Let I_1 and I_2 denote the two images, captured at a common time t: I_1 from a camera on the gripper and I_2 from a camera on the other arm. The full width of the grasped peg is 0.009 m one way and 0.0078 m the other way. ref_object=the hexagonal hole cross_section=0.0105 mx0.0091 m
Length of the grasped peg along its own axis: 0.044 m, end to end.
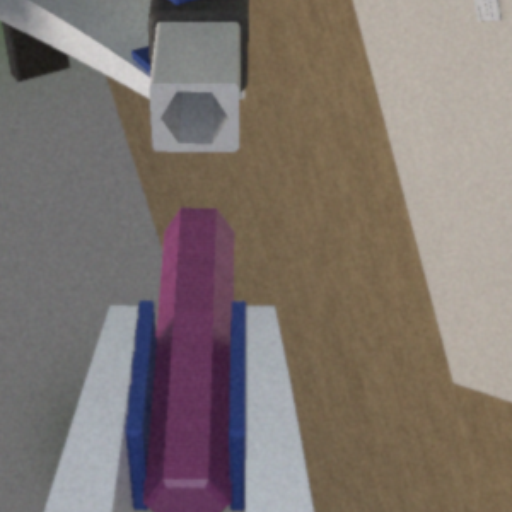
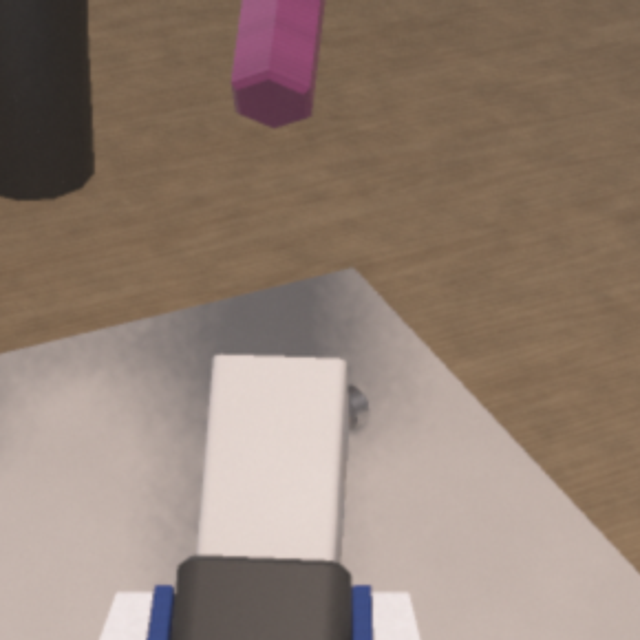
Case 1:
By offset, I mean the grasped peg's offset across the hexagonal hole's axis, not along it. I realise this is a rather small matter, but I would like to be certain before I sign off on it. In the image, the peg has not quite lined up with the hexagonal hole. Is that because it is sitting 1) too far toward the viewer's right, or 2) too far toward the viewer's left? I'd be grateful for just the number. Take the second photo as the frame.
2
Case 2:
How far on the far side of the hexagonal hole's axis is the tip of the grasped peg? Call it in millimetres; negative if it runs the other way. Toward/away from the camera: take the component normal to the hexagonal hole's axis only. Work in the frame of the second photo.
+2.2
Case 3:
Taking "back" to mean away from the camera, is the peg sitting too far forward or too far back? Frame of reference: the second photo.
too far back
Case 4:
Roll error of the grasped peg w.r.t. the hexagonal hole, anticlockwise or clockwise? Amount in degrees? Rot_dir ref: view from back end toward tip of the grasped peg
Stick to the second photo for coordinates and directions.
0 degrees
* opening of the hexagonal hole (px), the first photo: (194, 118)
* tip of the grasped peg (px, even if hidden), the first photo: (199, 228)
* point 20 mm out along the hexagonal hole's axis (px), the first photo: (189, 195)
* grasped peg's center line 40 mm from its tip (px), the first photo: (188, 474)
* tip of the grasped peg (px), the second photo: (271, 104)
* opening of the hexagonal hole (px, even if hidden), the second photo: (283, 390)
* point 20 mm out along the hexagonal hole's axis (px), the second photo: (297, 201)
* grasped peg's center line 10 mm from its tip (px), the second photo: (282, 20)
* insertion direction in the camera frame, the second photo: [-0.06, 0.96, -0.28]
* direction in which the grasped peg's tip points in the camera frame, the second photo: [-0.10, 0.96, -0.27]
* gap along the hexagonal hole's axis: 32.1 mm
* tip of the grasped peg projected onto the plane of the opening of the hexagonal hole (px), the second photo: (248, 398)
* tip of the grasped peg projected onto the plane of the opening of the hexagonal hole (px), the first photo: (206, 98)
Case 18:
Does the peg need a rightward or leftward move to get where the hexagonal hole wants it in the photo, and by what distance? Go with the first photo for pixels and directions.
Leftward, 1.5 mm
